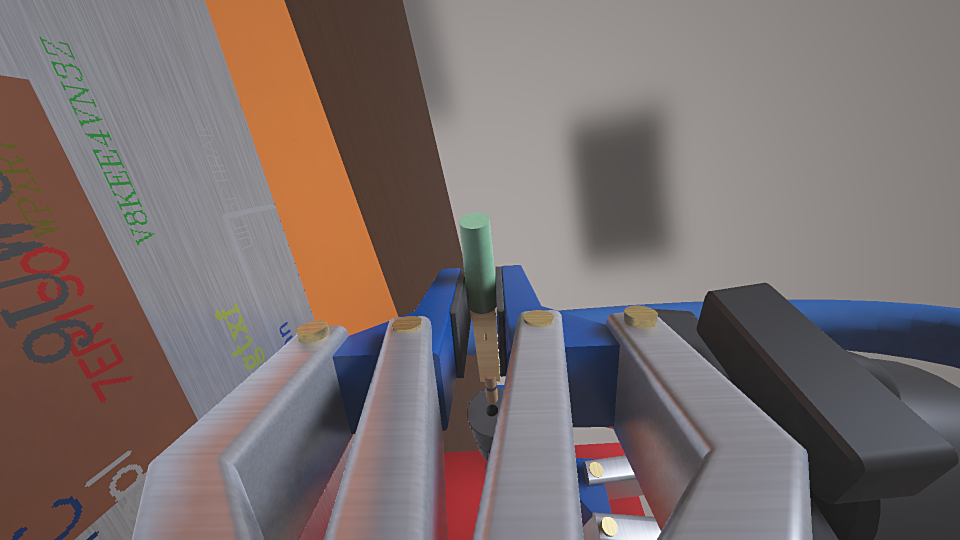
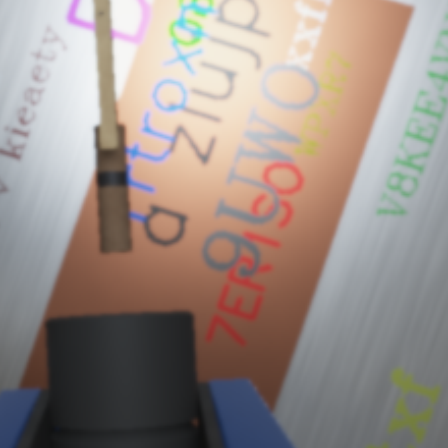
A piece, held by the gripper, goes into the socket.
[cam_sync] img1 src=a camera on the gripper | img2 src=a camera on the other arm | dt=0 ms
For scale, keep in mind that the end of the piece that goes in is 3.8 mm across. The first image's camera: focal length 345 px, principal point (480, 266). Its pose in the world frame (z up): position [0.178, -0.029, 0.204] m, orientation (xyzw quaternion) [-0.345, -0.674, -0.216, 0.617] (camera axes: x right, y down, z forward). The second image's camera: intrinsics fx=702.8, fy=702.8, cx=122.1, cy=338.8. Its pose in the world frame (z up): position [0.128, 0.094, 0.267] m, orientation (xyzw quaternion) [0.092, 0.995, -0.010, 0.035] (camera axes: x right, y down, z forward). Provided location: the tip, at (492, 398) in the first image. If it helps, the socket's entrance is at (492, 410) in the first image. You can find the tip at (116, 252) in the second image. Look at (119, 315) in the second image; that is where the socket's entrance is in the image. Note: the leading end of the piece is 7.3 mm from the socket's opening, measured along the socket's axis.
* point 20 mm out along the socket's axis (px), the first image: (482, 377)
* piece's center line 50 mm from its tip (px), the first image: (481, 286)
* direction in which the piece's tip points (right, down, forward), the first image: [0.08, 0.77, 0.63]
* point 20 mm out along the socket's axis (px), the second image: (110, 145)
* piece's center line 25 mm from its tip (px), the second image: (103, 29)
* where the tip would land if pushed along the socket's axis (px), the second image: (119, 314)
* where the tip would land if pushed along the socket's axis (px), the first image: (495, 409)
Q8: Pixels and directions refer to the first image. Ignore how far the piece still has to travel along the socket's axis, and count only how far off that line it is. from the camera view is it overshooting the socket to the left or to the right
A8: to the right
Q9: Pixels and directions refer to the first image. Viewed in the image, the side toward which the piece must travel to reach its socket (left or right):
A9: Left
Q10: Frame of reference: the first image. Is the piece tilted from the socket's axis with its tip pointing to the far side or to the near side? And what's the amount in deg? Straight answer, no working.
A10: far side, 1 deg
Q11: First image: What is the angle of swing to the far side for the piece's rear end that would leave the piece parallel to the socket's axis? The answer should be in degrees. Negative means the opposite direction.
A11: 1
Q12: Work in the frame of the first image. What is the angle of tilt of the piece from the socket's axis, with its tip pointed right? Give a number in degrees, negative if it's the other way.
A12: -5
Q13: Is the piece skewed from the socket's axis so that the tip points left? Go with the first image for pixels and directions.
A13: yes
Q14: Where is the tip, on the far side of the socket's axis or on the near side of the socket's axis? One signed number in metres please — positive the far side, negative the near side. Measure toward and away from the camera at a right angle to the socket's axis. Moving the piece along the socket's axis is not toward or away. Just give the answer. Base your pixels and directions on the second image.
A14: -0.0012
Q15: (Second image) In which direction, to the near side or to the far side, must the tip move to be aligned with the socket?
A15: far side
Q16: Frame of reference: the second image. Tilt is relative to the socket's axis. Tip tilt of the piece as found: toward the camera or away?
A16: As found, the tip is tilted 5° away from the camera.
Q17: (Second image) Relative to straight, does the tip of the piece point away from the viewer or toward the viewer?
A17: away
